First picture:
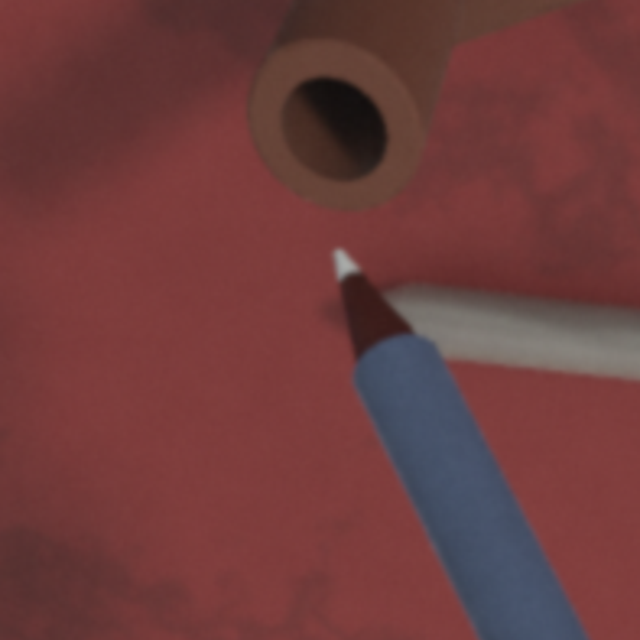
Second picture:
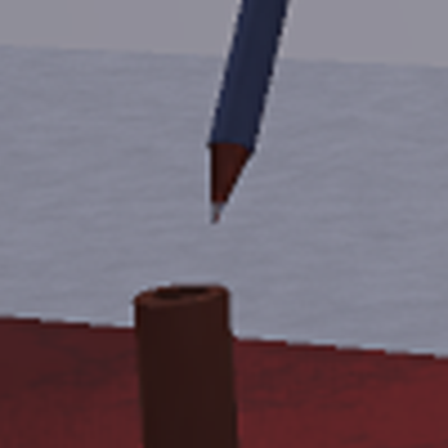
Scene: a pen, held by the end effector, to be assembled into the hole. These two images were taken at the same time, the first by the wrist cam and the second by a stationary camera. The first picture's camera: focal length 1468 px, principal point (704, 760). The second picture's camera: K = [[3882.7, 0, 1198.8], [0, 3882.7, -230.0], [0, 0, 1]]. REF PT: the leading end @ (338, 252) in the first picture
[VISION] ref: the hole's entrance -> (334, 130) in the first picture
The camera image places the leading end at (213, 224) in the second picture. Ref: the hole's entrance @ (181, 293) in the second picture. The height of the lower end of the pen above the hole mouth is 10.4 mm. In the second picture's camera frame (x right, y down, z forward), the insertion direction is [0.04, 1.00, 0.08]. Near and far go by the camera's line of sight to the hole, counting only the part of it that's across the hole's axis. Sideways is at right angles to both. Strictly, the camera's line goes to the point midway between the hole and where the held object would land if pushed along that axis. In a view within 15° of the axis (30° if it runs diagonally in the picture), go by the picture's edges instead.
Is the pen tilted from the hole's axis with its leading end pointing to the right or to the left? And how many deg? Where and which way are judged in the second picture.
left, 16°

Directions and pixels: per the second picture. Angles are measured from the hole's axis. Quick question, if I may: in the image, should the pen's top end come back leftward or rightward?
It should come back 16° leftward.

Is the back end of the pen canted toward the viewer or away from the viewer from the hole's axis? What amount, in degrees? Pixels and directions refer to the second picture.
away, 31°

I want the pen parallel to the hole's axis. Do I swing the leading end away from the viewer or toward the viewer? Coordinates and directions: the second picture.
away

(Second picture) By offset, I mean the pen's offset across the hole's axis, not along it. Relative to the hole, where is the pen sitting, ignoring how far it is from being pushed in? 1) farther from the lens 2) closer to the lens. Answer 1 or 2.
1

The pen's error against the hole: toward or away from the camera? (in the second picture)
Away
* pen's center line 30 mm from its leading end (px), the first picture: (479, 532)
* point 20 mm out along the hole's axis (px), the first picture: (289, 243)
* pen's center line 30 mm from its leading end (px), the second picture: (252, 55)
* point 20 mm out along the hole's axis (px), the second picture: (173, 170)
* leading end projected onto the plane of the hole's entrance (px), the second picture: (217, 287)
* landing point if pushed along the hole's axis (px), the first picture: (357, 195)
